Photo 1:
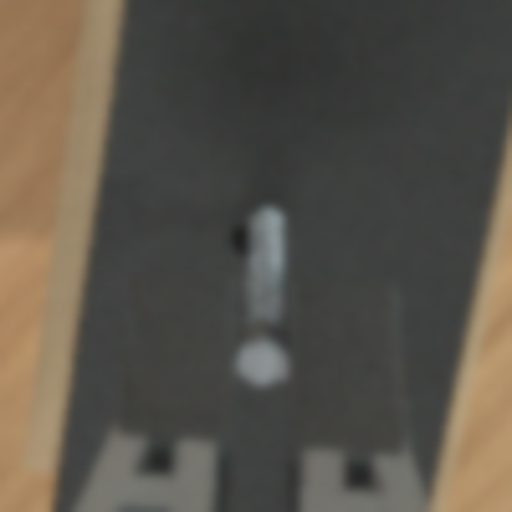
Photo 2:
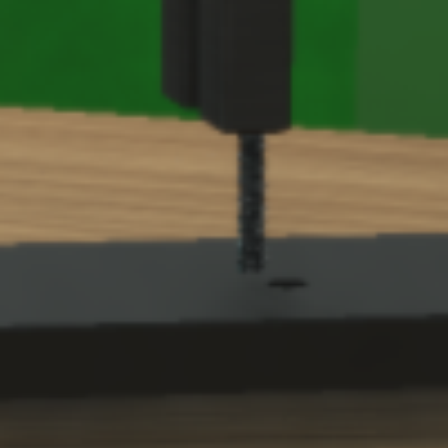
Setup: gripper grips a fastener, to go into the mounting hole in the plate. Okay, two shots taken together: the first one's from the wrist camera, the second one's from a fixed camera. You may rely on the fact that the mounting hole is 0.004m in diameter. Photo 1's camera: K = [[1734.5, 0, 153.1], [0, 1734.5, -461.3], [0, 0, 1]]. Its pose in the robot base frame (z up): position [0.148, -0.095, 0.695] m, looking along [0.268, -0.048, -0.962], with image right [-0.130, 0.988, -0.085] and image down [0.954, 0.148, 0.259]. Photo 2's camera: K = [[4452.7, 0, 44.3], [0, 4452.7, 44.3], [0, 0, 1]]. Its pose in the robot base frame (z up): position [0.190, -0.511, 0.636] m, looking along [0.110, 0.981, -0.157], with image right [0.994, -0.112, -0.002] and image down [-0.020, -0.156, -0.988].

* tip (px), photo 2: (251, 270)
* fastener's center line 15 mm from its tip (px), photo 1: (263, 325)
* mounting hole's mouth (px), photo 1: (248, 241)
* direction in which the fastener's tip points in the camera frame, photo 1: [0.09, -0.26, 0.96]
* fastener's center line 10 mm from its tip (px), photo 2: (251, 171)
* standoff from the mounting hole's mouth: 1.1 mm
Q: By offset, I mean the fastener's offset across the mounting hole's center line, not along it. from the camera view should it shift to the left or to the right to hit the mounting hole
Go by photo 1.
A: to the left
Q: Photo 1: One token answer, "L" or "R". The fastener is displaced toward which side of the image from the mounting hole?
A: R
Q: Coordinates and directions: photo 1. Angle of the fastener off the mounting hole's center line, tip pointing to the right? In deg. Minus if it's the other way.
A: 0
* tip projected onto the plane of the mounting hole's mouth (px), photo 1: (266, 214)
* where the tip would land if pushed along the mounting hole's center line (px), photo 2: (251, 281)
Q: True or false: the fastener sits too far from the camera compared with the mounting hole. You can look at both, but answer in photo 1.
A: False
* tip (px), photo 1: (266, 221)
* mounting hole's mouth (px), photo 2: (287, 283)
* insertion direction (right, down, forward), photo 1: [0.09, -0.26, 0.96]
